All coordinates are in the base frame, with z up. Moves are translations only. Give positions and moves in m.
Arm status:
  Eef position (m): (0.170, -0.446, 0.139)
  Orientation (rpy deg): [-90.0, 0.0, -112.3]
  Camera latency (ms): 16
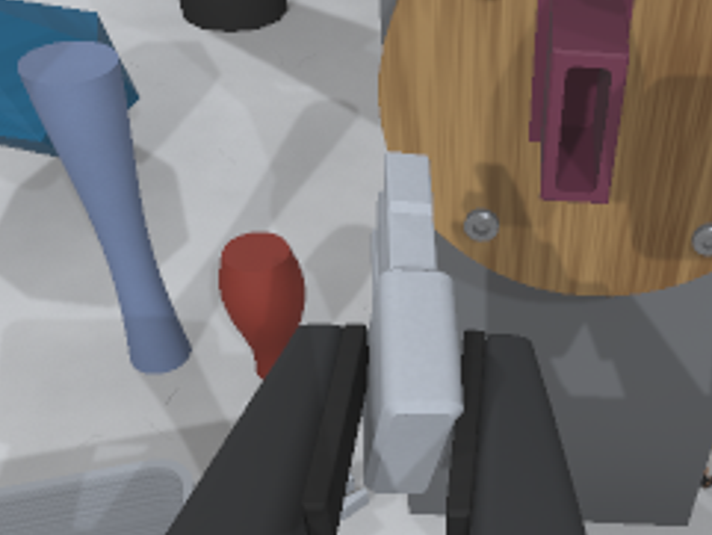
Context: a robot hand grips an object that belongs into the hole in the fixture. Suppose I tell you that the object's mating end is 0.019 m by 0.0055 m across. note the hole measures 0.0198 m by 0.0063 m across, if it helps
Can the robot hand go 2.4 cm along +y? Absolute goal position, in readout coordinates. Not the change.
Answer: (0.170, -0.422, 0.139)
